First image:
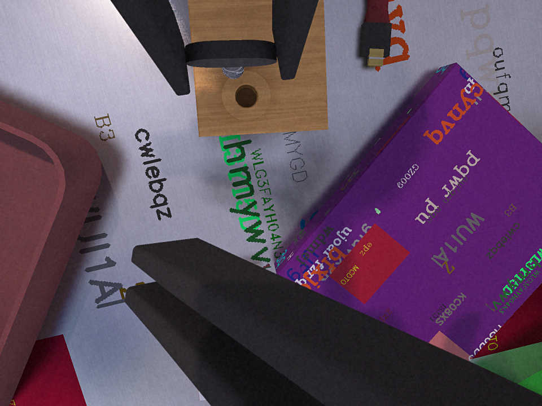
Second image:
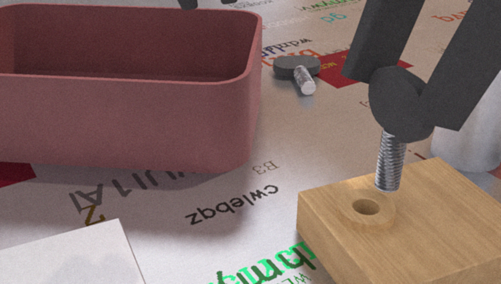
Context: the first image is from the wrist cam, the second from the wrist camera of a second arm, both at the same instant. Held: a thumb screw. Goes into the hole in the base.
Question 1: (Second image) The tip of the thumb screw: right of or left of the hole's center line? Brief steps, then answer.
Tip at x=386, y=186, hole at x=366, y=205
Gap along the axis ≈ 2.6 mm
Pushed straight in, it lands at x=385, y=191
Its miss has a component of 16.8 px right
Scale that way ≈ 2.62 px/mm
Offset = 16.8 / 2.62 = 6.4 mm
Answer: Right

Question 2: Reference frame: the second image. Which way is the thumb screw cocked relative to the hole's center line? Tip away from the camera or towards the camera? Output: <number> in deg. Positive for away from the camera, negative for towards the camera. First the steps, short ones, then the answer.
If it were straight, the thumb screw would be seen about 55° from end-on
It's seen about 55° from end-on
Its rear end leans 55 - 55 = 0°
Answer: 0

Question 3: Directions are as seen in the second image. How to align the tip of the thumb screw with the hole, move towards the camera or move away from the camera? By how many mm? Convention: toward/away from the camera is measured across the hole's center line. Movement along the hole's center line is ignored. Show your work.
Tip at x=386, y=186, hole at x=366, y=205
Gap along the axis ≈ 2.6 mm
Pushed straight in, it lands at x=385, y=191
Its miss has a component of 17.6 px away from the camera
Scale that way ≈ 1.5 px/mm
Offset = 17.6 / 1.5 = 11.7 mm
Answer: 11.7 mm towards
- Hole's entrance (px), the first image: x=246, y=96
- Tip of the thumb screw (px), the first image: x=233, y=67
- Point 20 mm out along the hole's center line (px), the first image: x=246, y=92
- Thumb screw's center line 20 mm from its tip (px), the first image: x=232, y=61
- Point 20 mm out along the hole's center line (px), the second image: x=372, y=162
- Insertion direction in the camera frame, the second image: [0.00, 0.86, 0.52]
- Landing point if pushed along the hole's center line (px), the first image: x=233, y=68

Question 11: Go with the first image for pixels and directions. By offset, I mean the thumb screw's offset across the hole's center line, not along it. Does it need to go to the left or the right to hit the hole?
right
